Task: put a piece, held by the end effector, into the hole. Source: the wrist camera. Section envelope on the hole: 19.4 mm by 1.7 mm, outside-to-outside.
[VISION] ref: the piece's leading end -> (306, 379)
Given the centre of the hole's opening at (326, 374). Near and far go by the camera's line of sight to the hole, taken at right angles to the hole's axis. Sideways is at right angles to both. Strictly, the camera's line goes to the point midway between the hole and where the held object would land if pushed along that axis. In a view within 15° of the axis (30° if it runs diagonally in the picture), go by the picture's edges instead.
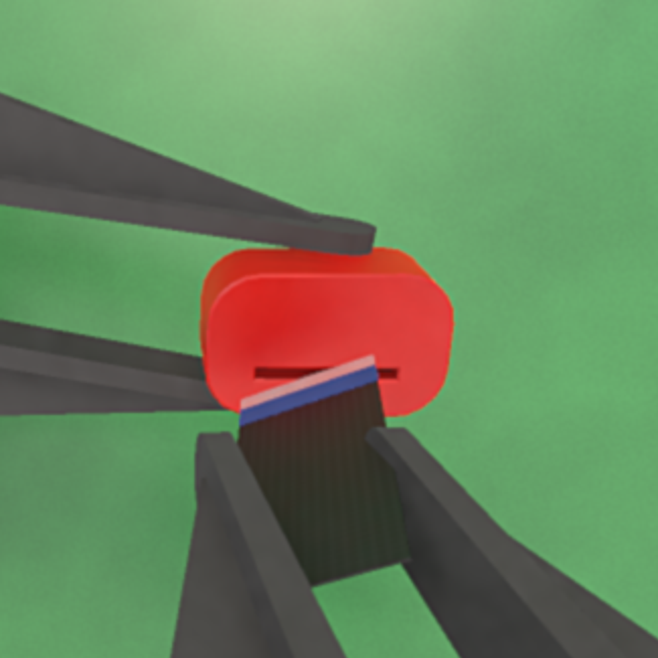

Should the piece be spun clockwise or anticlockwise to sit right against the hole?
clockwise
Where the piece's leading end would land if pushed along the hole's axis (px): (302, 369)

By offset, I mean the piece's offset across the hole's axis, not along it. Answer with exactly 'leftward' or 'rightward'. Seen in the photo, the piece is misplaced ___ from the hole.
leftward

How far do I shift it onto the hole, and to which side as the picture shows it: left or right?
2.6 mm to the right

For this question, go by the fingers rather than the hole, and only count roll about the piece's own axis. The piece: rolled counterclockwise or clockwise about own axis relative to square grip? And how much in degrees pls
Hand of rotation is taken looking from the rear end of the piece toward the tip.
Counterclockwise, 24°
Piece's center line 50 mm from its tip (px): (310, 547)

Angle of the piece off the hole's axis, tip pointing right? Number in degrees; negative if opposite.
+7
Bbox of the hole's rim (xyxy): [255, 368, 398, 380]
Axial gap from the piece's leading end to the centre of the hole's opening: 4.0 mm

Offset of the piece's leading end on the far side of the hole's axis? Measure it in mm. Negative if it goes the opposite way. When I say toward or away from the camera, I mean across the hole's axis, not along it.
-2.0

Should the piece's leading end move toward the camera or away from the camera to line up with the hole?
Away
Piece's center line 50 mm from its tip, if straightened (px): (377, 550)
